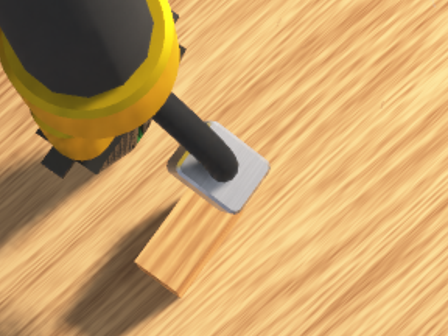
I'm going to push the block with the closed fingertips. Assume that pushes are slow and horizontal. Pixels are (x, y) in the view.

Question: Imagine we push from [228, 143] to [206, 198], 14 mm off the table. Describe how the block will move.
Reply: It slides along with almost no turn.
